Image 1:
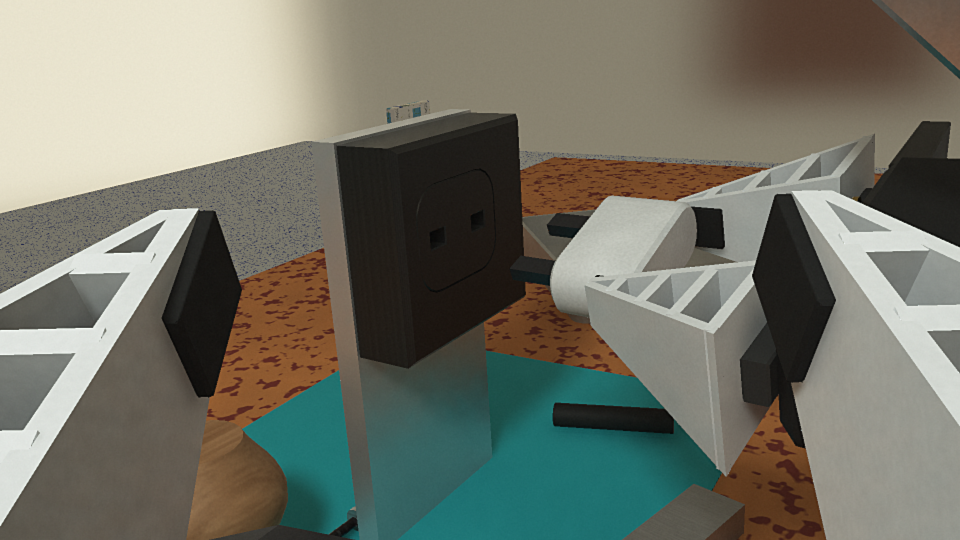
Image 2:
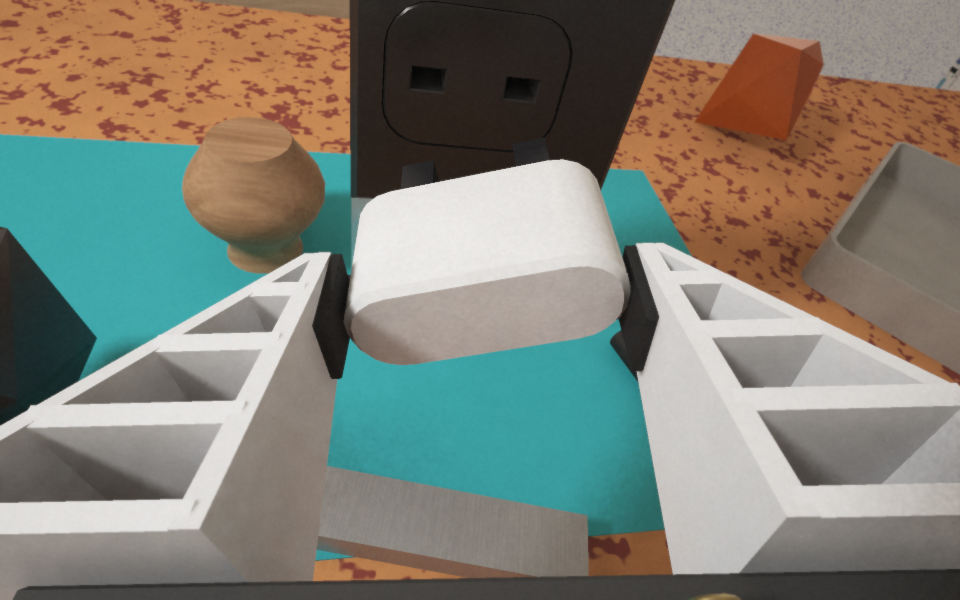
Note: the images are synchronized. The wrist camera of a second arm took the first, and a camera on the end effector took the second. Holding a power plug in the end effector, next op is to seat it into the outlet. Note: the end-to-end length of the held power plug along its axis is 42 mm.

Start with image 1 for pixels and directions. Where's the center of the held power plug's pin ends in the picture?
[534, 245]
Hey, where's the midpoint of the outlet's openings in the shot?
[458, 229]
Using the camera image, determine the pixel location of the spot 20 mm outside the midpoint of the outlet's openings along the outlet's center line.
[513, 235]
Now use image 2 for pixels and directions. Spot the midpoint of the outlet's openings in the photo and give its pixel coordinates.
[475, 85]
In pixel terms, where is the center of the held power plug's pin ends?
[474, 159]
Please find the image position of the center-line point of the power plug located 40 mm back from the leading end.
[485, 309]
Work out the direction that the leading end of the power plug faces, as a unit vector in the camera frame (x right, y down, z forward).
[-0.04, -0.73, 0.68]
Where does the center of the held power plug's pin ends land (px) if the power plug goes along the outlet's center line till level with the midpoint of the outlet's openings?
[463, 89]
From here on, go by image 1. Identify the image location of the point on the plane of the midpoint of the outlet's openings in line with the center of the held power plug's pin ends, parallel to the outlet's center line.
[454, 235]
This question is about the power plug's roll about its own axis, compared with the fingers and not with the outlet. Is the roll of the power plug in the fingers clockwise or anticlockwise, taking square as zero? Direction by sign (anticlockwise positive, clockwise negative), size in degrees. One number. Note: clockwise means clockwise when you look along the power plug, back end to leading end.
10
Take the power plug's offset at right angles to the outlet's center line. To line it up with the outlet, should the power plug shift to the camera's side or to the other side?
the other side
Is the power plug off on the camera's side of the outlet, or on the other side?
the camera's side
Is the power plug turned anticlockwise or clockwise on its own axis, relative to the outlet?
anticlockwise
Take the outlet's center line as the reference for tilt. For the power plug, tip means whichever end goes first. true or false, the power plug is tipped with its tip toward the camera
false
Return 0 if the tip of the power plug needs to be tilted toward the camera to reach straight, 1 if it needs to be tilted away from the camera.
0
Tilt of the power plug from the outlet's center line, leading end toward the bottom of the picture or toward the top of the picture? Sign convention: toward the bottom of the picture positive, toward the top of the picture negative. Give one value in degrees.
-1
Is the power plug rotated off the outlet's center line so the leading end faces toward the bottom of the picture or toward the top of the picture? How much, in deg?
up, 1 degree
